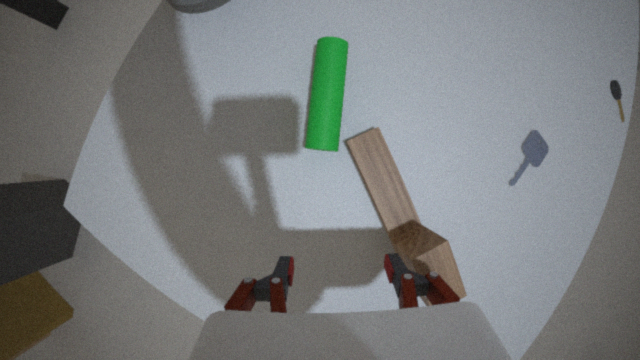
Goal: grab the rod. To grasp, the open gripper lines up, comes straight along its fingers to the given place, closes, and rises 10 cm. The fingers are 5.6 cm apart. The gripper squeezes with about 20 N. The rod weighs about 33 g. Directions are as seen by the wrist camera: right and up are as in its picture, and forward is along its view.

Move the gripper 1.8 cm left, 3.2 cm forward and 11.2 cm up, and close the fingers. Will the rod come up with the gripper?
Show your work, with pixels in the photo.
Open fingertips: [273, 96] and [349, 94]
Their height above the table: 1.2 cm
Way in: clear.
The fingers overlap it by 1.4 cm from their tips.
Width at the pads: 2.3 cm
Once gripped, the pads press on it head-on.
Weight: about 33 g
Center of mass: [327, 94]
The pads can hold that.
Answer: Yes.

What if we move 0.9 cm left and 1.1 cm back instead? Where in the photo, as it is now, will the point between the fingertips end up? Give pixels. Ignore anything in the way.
[324, 267]

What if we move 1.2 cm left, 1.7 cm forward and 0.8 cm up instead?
[319, 243]

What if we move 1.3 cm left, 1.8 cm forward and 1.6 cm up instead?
[318, 232]
